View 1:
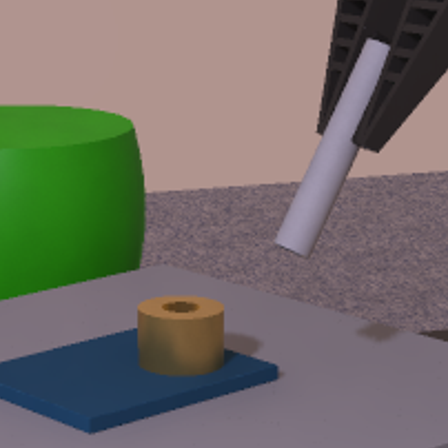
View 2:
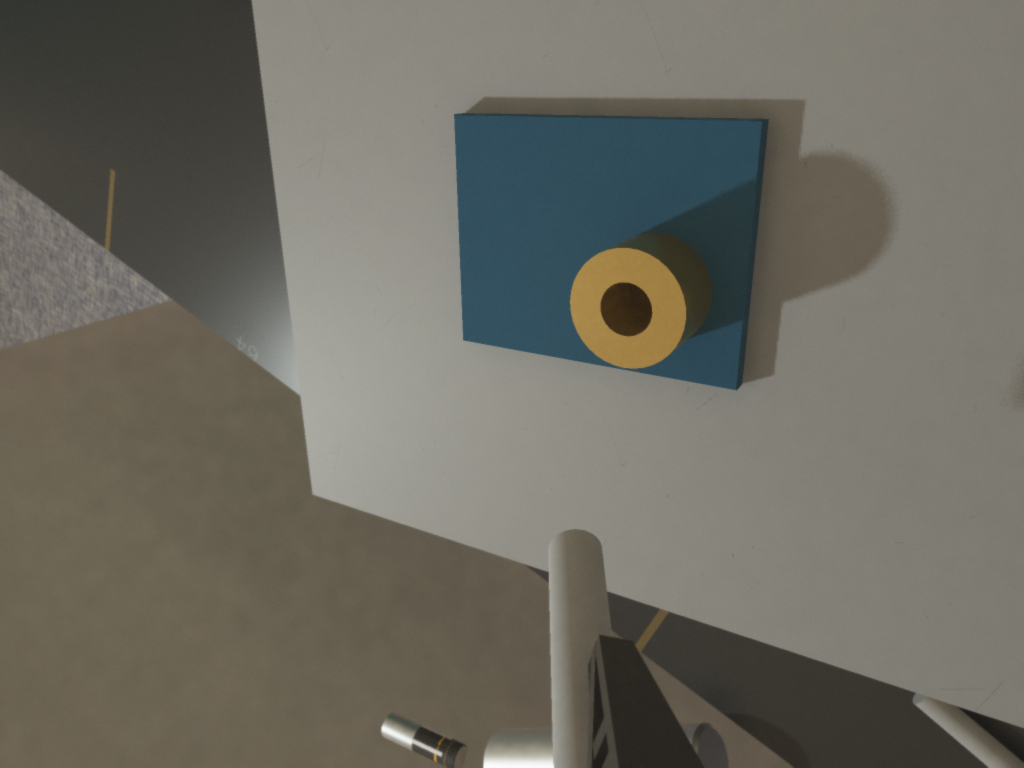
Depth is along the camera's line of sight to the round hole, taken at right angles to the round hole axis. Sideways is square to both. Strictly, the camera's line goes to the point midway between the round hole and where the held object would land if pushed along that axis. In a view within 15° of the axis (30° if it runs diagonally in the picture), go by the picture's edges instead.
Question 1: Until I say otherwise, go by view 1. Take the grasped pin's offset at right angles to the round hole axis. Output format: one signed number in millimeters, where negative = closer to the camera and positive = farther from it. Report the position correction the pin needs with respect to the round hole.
25.9
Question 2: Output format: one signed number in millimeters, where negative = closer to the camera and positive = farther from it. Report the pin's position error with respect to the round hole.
-25.9
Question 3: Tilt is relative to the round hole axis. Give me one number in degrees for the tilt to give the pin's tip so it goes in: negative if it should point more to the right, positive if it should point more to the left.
-25°
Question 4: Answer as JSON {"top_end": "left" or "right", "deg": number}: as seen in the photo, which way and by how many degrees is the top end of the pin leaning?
{"top_end": "right", "deg": 25}
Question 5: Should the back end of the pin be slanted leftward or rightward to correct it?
It should be slanted leftward.
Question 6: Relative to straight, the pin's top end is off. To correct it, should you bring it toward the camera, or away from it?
toward
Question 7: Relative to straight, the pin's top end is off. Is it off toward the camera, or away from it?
away
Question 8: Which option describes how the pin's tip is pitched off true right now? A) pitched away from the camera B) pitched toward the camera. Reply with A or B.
B
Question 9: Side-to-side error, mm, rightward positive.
27.0 mm
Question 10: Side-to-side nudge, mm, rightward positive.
-27.0 mm
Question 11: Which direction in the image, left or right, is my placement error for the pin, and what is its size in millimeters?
Right, 27.0 mm
